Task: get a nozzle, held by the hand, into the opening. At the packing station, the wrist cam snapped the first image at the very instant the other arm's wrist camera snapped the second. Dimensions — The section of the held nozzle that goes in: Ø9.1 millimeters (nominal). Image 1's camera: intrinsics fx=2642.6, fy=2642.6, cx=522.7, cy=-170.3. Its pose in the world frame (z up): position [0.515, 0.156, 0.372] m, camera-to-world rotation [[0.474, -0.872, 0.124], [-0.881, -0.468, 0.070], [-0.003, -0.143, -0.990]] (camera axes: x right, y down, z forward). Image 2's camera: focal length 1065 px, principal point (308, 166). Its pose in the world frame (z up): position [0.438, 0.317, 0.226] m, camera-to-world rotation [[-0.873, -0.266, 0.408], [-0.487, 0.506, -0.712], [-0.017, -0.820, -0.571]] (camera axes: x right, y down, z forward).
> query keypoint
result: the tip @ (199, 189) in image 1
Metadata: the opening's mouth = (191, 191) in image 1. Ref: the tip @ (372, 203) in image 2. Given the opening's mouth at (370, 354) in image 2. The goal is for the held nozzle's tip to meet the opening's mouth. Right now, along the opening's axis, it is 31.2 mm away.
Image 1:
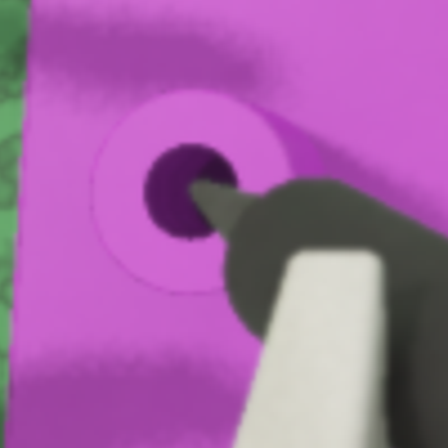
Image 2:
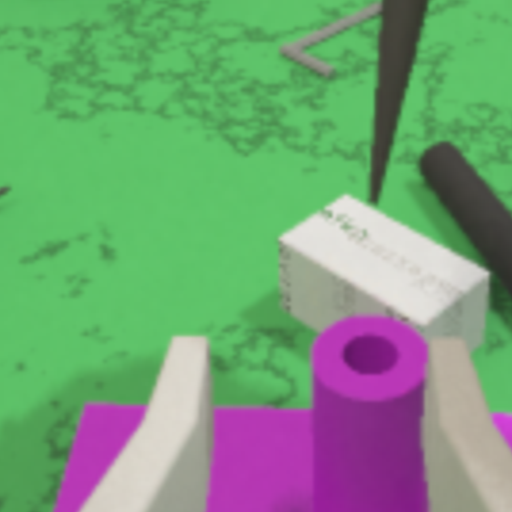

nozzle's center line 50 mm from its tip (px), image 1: (330, 278)
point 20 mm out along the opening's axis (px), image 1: (166, 190)
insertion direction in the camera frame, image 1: [0.00, 0.14, 0.99]
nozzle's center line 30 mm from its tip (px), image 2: (400, 30)
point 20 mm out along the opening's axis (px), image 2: (372, 271)
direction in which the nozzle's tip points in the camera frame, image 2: [-0.13, 0.95, 0.27]
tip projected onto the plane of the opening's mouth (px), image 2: (370, 336)
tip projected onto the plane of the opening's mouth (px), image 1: (235, 192)
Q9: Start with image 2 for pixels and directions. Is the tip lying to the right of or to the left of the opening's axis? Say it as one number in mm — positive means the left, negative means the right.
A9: 0.2
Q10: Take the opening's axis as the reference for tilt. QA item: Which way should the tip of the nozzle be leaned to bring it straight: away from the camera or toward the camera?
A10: The tip should be leaned 19° away from the camera.
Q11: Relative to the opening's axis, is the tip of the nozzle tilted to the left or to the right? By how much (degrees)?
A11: left, 7 degrees
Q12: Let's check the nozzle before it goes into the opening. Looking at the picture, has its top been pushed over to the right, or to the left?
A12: Right
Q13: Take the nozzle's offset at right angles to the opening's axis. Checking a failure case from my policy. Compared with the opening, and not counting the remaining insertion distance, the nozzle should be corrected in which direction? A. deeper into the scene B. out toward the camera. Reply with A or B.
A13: B
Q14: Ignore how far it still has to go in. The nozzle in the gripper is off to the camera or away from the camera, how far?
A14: Away from the camera, 4.7 mm.
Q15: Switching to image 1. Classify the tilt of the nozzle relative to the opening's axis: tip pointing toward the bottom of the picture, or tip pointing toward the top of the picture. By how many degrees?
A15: up, 8 degrees
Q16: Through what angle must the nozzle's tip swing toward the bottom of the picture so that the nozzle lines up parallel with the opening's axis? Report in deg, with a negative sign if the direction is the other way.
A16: 8
